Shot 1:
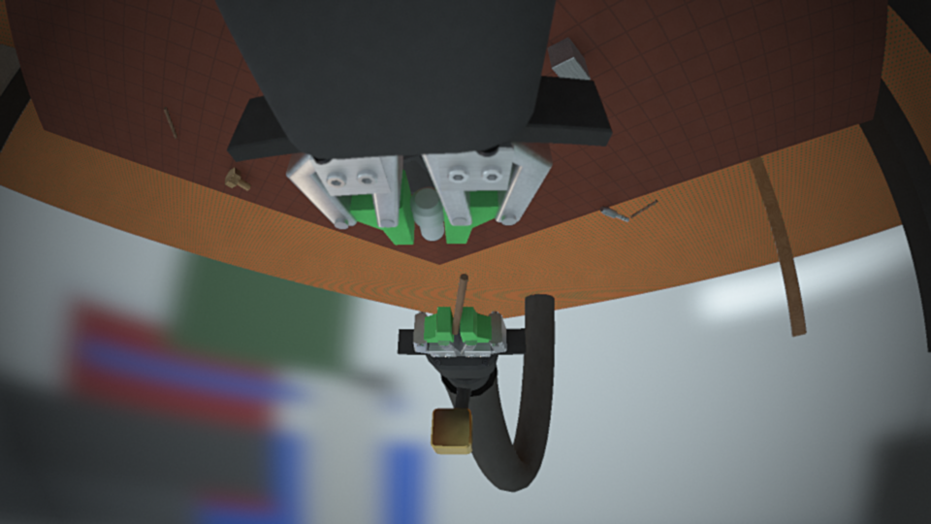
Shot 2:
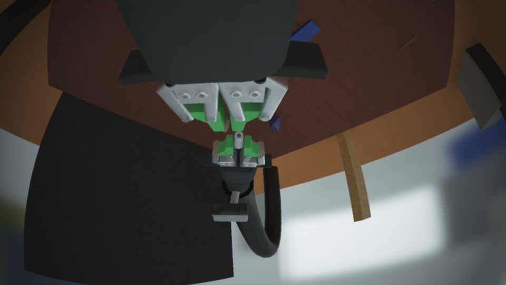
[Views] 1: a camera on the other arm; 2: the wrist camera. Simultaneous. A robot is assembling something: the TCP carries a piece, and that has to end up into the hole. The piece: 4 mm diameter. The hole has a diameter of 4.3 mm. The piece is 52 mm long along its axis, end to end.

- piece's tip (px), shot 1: (464, 276)
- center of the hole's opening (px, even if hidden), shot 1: (432, 230)
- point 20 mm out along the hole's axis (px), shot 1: (436, 250)
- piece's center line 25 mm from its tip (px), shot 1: (459, 306)
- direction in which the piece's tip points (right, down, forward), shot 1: [0.11, -0.65, -0.75]
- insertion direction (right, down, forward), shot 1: [0.00, -0.37, -0.93]
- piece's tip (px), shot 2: (224, 130)
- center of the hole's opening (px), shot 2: (238, 135)
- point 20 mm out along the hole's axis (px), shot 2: (239, 125)
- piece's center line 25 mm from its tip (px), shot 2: (226, 124)
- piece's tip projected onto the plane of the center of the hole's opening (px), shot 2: (226, 143)
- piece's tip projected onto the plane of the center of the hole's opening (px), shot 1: (464, 252)
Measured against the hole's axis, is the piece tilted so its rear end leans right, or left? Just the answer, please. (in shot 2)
right
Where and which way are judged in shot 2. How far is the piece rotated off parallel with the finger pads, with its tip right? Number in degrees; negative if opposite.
-8.6
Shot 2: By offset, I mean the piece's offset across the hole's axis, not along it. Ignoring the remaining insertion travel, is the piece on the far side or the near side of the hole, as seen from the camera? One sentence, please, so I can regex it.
It is on the near side.
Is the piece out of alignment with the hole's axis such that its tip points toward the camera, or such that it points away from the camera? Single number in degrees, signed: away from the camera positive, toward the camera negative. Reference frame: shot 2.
19.7
